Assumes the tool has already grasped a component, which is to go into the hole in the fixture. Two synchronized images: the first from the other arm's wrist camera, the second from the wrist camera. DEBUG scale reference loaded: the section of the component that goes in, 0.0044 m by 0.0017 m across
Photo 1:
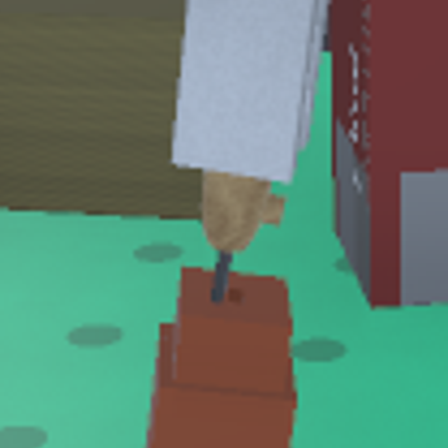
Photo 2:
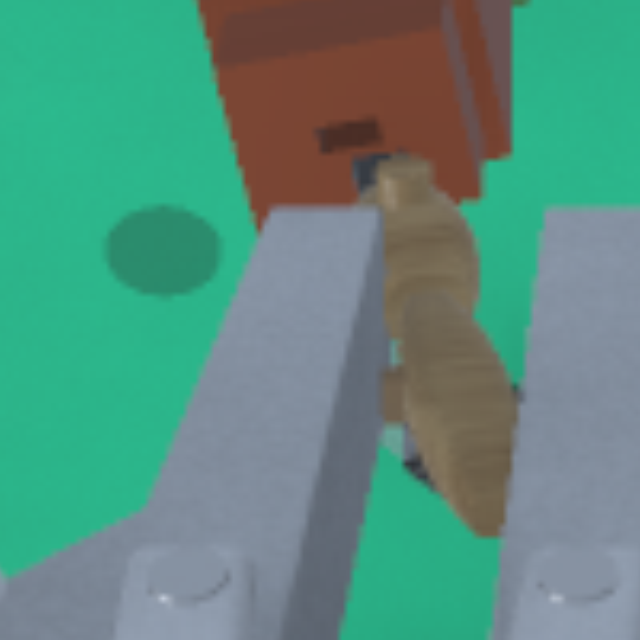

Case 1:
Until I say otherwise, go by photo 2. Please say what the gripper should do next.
Swing the component's back end 10 deg left and 4 deg to the far side, pivoting on its tip. Twist it 9 deg counterclockwise, as seen from its back end. Move the component 2.6 mm left and 1.9 mm to the near side. Then slide it straight in.

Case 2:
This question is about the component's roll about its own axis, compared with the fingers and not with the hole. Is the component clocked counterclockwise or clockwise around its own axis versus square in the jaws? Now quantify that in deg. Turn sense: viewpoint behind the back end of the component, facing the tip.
Hard to tell from this view: probably between 12 deg clockwise and 19 deg counterclockwise. A closer look or another angle would help.
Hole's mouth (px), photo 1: (235, 295)
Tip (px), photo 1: (218, 295)
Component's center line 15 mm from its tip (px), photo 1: (233, 205)
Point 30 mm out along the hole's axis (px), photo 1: (264, 94)
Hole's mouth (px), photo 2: (349, 135)
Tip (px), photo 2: (379, 163)
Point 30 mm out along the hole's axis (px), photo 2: (325, 332)
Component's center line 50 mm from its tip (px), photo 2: (487, 486)
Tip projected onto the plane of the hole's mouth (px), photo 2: (379, 160)
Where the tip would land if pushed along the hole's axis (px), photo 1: (217, 298)
